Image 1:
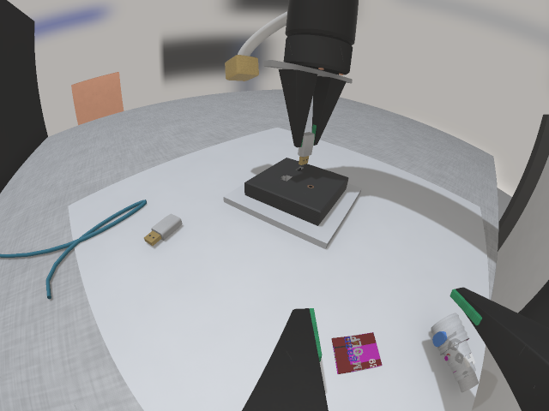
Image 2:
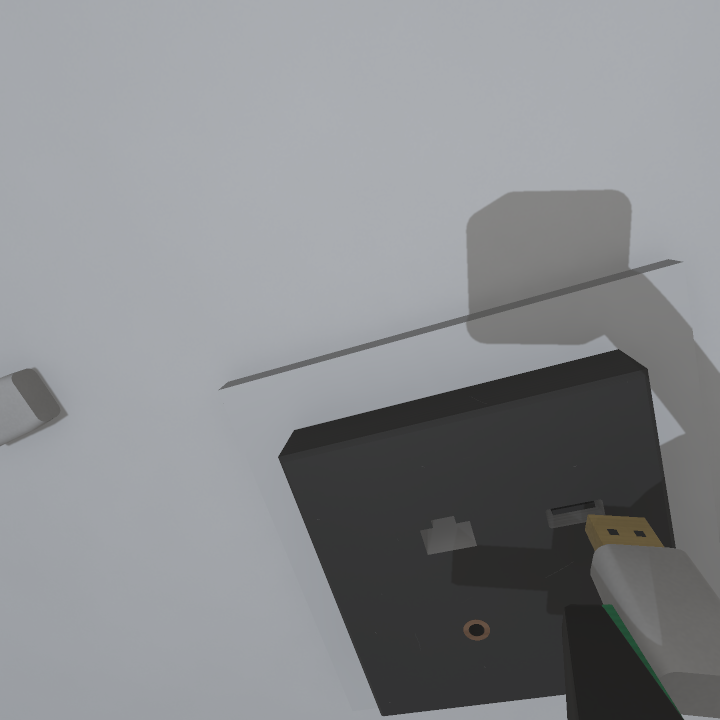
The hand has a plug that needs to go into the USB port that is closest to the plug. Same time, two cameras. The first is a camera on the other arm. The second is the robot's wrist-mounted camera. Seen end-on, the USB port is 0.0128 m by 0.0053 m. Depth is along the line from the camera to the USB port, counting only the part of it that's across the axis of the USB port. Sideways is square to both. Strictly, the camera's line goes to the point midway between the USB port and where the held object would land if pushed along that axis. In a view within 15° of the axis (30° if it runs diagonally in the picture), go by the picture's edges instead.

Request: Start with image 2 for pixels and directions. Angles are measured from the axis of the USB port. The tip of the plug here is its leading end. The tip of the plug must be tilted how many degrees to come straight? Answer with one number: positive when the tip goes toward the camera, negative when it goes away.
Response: -2.5°

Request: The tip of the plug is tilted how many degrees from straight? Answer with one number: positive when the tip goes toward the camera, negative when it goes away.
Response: +2.5°

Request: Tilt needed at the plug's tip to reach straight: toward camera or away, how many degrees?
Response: Away, 2.5°

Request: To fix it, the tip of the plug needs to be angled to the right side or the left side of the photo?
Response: It needs to be angled to the left side.

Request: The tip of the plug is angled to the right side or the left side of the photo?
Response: It is angled to the right side.

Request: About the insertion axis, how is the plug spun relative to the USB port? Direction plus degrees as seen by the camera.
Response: CW 17.2°

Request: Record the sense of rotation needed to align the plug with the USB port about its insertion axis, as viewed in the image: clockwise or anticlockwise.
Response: anticlockwise

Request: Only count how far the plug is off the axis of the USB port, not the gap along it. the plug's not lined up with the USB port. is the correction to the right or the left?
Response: to the left

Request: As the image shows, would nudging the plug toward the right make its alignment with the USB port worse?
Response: Yes
